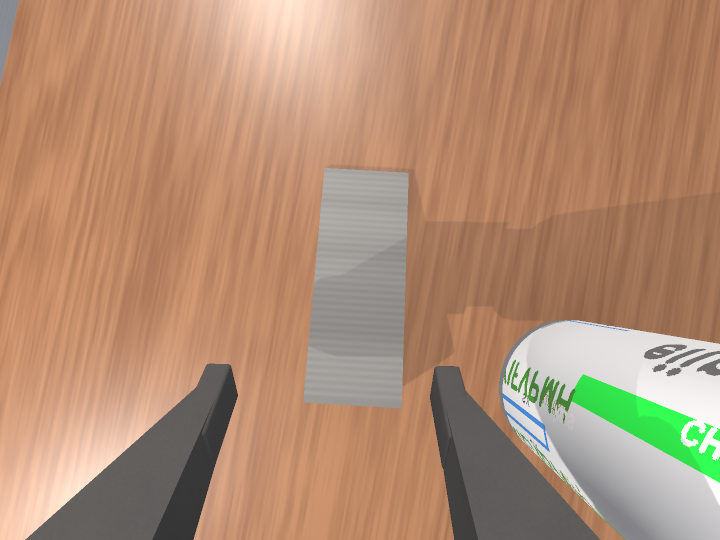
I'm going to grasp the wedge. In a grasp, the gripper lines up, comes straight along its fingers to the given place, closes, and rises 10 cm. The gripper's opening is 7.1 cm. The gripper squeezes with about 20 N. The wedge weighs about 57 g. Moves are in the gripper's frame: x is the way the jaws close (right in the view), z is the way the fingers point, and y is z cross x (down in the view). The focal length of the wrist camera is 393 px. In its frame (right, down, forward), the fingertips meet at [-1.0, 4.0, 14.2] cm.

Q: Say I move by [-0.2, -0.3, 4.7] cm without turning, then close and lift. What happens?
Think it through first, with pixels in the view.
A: Open fingertips: [257, 295] and [412, 296]
Their height above the table: 1.0 cm
Way in: clear.
The fingers overlap it by 1.8 cm from their tips.
Width at the pads: 4.0 cm
Once gripped, the pads press on it head-on.
Weight: about 57 g
Center of mass: [358, 309]
The pads can hold that.
Answer: It's held firmly, and lifts cleanly.

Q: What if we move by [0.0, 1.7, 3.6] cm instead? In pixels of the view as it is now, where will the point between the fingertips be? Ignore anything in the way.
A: [339, 345]
